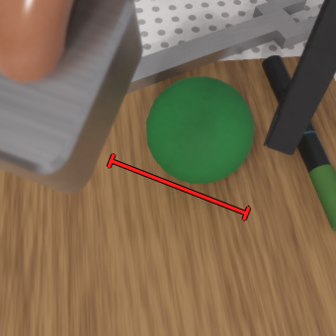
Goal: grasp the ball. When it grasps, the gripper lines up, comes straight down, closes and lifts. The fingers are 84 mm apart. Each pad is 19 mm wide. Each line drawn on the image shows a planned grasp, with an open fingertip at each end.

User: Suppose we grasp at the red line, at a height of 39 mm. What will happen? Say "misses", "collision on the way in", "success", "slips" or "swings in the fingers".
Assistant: misses
